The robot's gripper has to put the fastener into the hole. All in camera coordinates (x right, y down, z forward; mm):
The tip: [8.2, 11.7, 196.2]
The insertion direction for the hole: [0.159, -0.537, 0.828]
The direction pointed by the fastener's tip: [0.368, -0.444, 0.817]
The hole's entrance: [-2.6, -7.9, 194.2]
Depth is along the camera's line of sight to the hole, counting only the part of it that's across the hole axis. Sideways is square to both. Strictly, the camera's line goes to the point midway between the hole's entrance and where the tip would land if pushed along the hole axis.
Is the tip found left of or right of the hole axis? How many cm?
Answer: Right, 1.55 cm
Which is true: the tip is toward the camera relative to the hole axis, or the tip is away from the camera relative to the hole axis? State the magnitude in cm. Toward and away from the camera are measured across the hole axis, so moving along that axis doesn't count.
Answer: Away, 1.46 cm
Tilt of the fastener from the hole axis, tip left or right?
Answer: Right
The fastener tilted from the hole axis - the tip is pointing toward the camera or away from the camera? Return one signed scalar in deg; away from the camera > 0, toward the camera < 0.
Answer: 1.5
